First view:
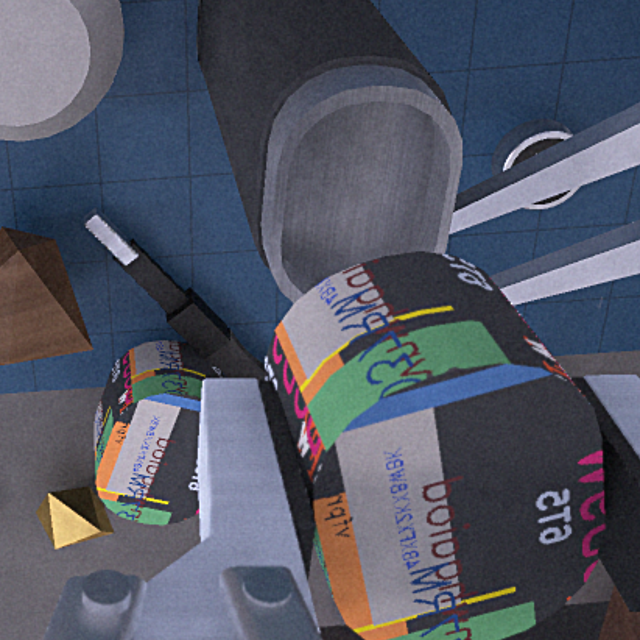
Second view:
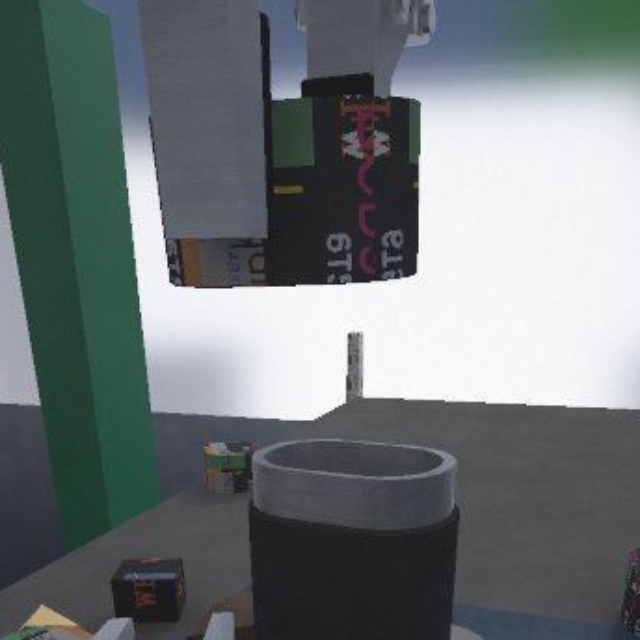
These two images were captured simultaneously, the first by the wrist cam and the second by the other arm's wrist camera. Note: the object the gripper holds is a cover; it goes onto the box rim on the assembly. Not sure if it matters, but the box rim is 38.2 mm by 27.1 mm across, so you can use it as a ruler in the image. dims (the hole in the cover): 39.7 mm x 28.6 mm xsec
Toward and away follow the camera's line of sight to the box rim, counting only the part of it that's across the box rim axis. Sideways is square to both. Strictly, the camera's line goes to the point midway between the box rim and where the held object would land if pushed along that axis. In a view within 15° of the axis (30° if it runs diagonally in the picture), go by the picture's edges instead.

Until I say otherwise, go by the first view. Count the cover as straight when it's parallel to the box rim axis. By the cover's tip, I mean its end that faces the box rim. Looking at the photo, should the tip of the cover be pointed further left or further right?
It should be pointed further right.
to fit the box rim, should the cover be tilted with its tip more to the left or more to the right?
right
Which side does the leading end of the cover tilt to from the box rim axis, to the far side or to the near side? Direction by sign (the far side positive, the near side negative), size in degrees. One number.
-2
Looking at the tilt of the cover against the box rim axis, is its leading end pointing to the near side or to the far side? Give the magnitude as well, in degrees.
Near side, 2°
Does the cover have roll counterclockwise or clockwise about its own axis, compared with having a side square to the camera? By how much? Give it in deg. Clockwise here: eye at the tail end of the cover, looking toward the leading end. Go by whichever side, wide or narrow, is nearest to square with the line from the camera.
Clockwise, 14°
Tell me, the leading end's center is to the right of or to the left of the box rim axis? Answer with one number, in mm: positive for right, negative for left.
-7
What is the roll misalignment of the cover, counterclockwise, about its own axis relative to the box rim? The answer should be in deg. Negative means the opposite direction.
16
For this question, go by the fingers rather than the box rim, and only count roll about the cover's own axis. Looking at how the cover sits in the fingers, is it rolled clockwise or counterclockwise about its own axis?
Counterclockwise
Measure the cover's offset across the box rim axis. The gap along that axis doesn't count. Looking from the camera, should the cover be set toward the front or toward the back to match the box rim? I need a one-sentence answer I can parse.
It should be set toward the front.
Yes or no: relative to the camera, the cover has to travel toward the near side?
Yes
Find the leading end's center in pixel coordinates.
[393, 395]
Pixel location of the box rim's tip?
[363, 208]
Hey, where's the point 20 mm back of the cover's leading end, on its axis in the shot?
[448, 496]
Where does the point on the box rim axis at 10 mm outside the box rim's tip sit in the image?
[379, 240]
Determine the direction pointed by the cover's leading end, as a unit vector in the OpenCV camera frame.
[-0.09, -0.53, 0.85]
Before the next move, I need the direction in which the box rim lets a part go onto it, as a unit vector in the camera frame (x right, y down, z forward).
[-0.01, -0.53, 0.85]
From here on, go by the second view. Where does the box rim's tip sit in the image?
[352, 457]
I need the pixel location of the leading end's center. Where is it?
[294, 277]
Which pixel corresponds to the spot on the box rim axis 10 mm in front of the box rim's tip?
[353, 402]
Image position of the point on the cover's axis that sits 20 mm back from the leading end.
[286, 144]
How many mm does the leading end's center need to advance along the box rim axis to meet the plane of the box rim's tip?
31 mm
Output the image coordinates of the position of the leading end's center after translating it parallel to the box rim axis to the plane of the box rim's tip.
[298, 449]
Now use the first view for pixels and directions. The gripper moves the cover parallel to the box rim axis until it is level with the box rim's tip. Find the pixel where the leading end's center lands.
[344, 279]
